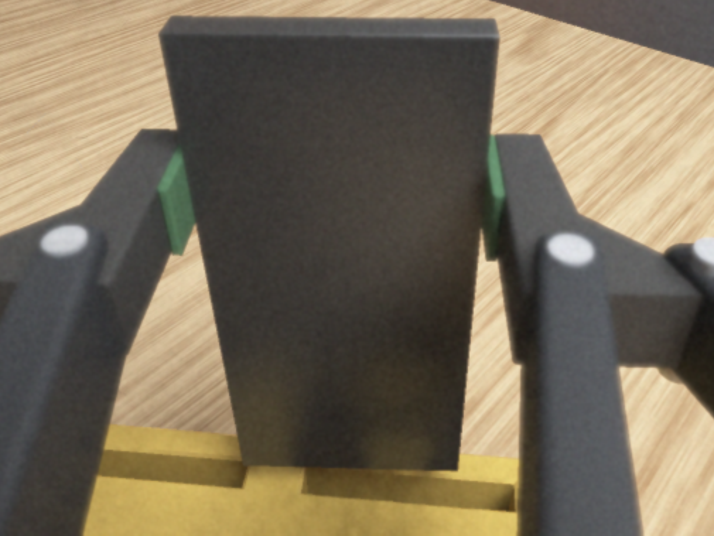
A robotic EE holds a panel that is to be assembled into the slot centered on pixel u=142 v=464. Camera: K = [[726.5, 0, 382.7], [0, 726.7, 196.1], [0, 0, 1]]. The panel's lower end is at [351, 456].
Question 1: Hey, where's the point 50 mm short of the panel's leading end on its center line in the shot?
[341, 255]
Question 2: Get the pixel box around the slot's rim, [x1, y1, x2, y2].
[34, 442, 248, 486]
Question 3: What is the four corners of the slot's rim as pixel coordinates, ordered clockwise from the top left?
[48, 442], [248, 459], [241, 486], [34, 468]
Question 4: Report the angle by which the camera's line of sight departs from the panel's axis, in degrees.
35°
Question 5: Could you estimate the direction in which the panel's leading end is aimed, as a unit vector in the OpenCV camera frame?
[0.00, 0.81, 0.59]
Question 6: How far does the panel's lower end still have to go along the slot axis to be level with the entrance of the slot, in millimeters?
5.8 mm
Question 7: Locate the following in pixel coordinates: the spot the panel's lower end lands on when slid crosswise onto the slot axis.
[137, 446]
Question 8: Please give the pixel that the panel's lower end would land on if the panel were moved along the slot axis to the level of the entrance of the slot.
[351, 474]
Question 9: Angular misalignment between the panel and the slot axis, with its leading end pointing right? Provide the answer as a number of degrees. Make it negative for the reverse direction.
1
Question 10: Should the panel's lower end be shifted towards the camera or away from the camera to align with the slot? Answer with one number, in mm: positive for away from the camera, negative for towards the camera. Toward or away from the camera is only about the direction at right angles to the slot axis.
13.1
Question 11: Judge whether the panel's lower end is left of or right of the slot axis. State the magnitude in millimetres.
Right, 38.8 mm
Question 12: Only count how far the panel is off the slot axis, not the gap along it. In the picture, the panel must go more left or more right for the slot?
More left
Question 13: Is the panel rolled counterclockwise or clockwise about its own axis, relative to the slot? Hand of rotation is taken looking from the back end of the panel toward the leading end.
Counterclockwise
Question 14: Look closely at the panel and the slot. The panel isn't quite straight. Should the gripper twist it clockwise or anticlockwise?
clockwise
